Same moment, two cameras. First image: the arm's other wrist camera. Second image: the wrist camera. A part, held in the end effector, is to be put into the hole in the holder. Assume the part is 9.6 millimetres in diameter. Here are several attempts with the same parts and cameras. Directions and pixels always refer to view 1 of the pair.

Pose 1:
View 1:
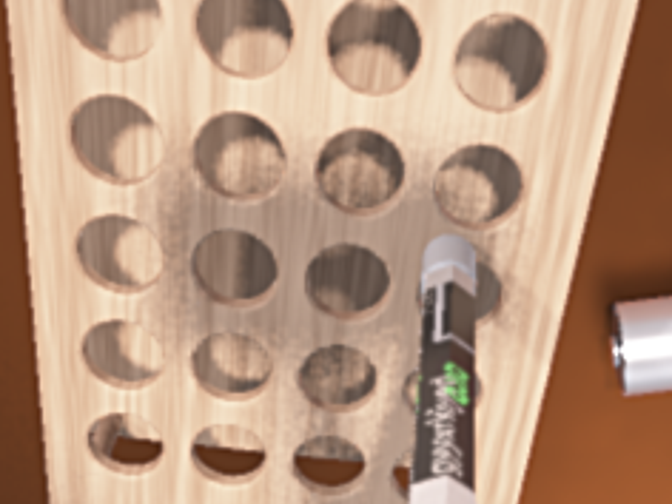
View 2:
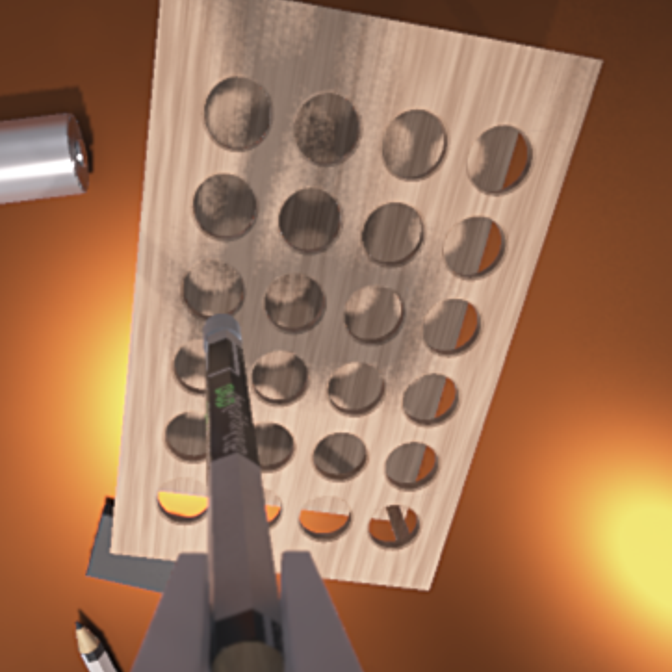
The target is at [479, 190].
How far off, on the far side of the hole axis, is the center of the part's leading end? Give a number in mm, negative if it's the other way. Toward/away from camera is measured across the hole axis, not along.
+10.9
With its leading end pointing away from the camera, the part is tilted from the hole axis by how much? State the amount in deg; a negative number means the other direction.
+1
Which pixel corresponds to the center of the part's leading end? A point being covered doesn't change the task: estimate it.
[449, 257]
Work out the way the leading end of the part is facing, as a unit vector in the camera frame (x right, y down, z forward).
[0.04, -0.62, 0.79]

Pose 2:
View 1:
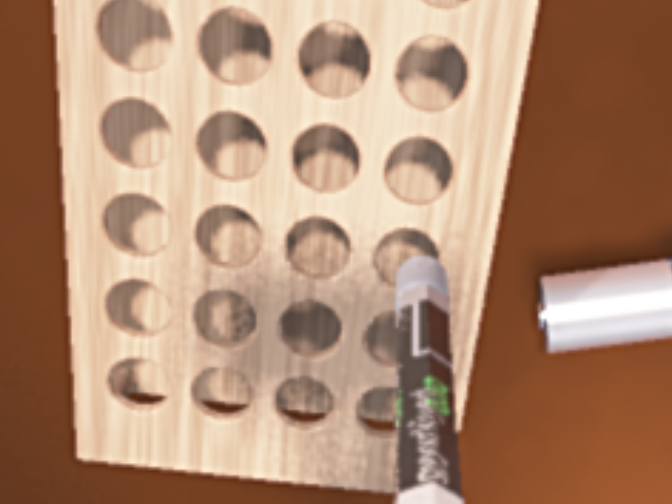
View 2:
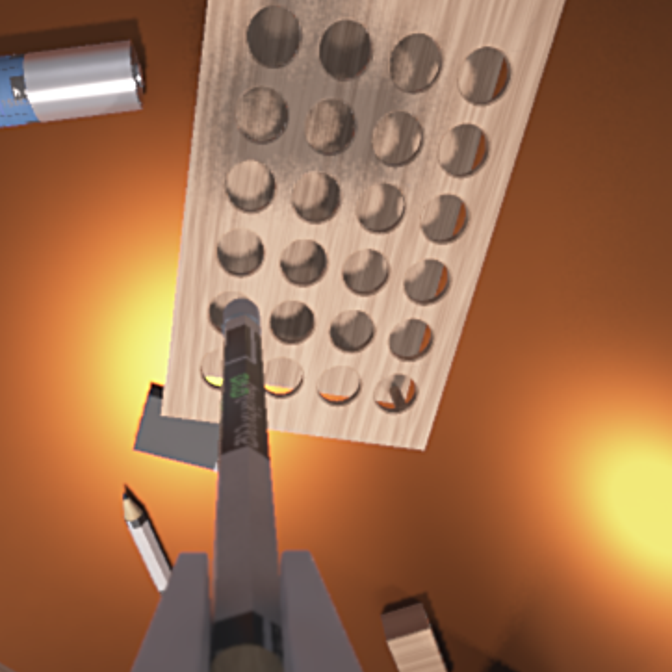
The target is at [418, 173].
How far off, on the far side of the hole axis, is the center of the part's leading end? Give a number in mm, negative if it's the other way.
0.0
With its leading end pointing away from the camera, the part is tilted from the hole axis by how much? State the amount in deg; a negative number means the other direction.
0
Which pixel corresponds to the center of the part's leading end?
[421, 278]
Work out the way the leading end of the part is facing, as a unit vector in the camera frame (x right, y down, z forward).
[0.00, -0.59, 0.81]

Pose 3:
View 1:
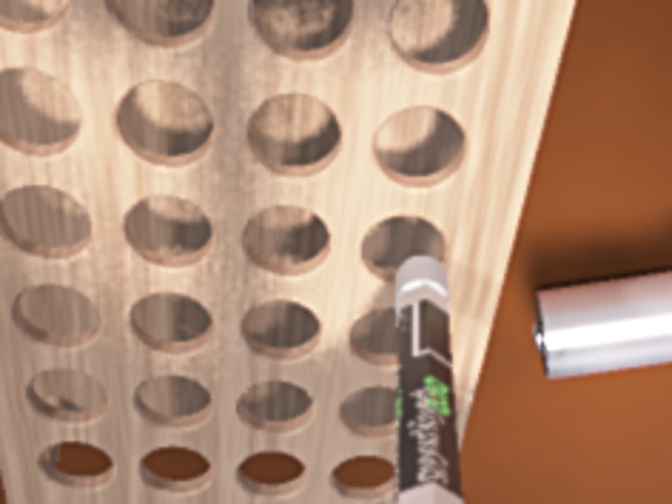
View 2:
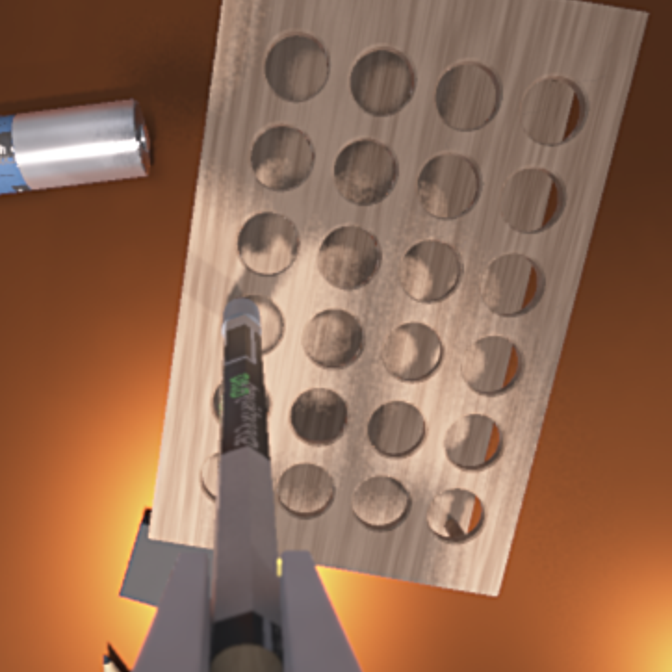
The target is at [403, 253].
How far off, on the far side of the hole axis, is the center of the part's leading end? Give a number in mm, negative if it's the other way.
+3.3
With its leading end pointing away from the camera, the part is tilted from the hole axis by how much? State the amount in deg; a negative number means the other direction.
+16
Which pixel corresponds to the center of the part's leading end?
[421, 278]
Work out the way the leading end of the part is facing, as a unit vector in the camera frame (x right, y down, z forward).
[0.00, -0.59, 0.81]

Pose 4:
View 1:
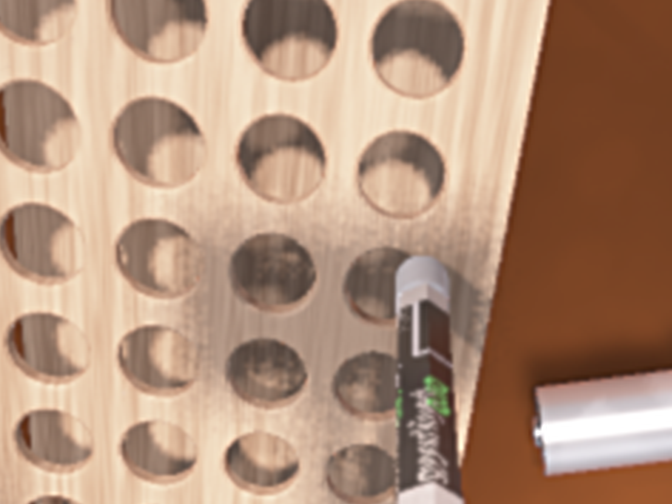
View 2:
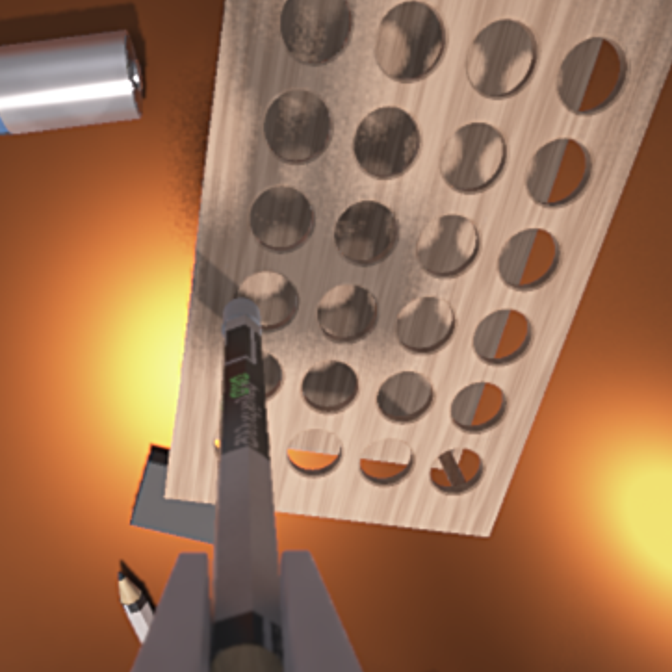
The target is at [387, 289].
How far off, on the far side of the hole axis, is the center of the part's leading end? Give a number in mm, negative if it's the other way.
-3.0
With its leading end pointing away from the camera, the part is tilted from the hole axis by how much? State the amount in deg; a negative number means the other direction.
0
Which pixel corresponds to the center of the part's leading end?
[421, 278]
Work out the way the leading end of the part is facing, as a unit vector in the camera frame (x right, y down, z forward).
[0.00, -0.59, 0.81]

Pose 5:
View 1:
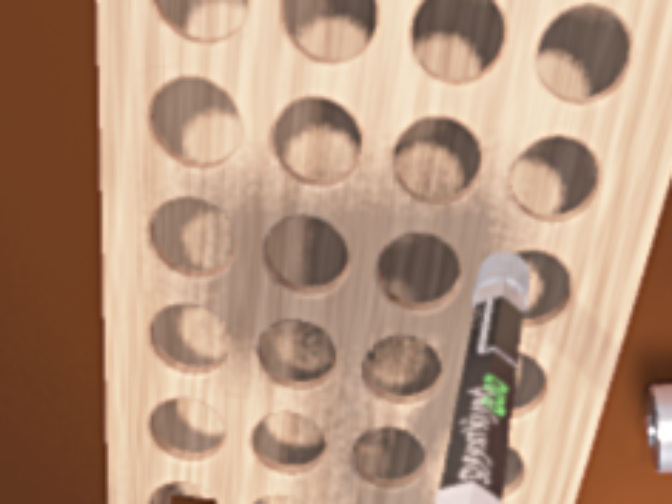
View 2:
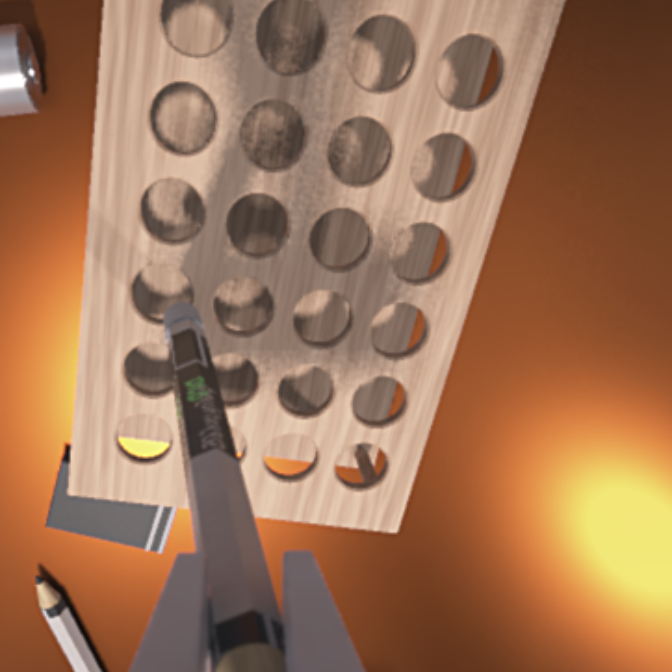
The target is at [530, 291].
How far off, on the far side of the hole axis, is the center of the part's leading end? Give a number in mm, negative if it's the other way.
-5.9
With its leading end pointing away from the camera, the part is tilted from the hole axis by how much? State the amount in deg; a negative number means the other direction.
+2
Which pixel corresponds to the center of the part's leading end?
[504, 274]
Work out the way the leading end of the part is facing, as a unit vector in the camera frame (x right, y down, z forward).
[0.13, -0.59, 0.80]

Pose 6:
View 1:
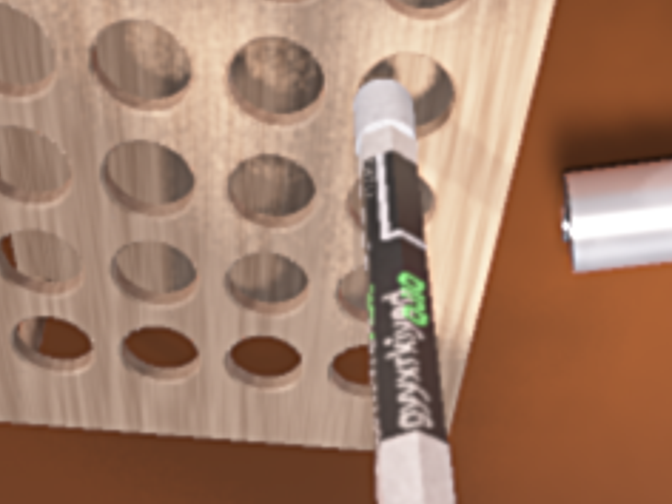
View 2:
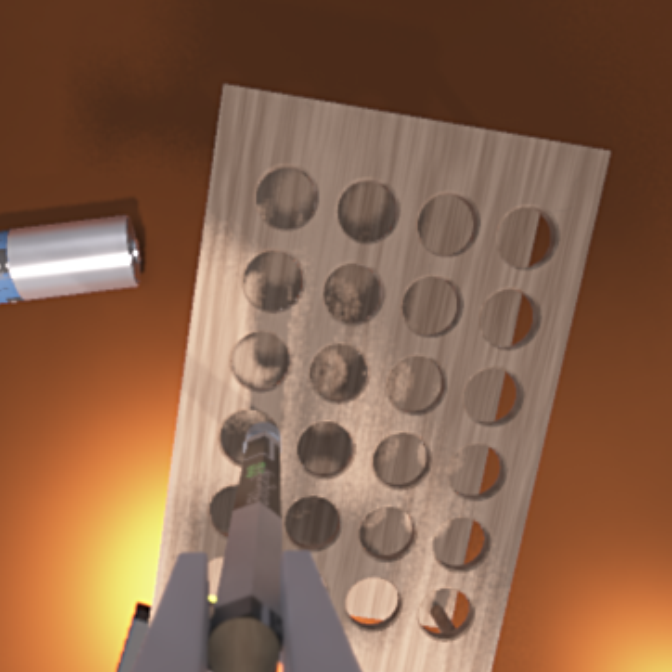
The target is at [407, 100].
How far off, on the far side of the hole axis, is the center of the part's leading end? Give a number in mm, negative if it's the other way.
+0.1
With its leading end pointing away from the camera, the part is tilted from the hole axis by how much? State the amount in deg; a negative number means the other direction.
0
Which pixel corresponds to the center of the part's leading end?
[382, 102]
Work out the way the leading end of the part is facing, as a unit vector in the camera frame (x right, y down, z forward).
[-0.06, -0.81, 0.59]
